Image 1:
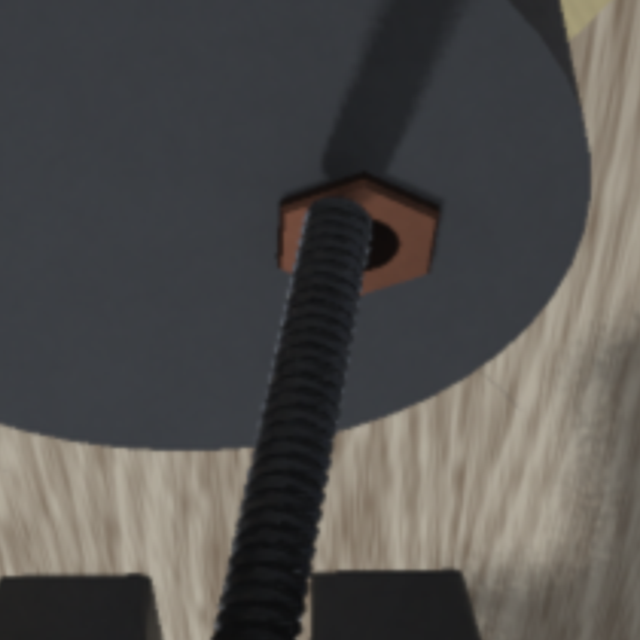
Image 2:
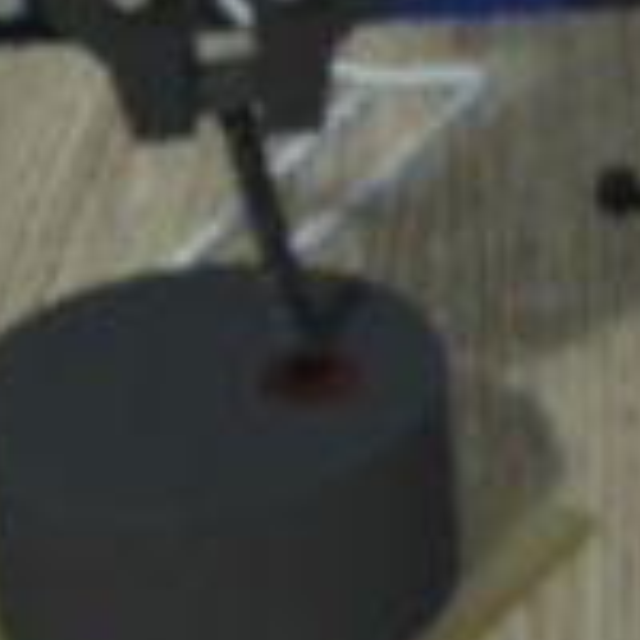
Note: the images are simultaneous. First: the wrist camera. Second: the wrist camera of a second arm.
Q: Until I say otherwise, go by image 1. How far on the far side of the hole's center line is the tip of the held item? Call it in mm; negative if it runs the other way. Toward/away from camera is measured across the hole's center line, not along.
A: -5.1
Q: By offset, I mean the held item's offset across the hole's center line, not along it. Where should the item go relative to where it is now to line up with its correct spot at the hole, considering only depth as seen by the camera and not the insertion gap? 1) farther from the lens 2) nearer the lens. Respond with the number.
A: 1
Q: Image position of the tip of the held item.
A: [339, 217]
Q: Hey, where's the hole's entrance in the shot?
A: [357, 244]
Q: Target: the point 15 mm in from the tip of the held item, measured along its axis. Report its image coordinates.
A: [303, 397]
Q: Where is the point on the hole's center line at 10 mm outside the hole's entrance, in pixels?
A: [359, 358]
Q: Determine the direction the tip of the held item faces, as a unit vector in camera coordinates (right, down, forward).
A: [0.14, -0.63, 0.76]
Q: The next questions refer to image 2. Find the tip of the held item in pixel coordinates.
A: [300, 339]
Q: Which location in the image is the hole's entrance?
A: [309, 369]
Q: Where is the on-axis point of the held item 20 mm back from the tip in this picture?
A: [260, 200]
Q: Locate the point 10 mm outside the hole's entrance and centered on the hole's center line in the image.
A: [302, 299]
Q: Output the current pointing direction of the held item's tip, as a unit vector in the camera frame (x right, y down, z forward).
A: [0.24, 0.90, 0.35]
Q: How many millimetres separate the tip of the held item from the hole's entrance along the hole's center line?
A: 1.7 mm
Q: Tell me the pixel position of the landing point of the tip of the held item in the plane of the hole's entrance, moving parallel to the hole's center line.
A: [301, 350]
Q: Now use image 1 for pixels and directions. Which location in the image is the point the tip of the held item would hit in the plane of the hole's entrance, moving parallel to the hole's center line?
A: [339, 199]
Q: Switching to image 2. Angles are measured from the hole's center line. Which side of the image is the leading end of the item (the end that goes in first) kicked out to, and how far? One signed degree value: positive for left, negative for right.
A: -8.9°
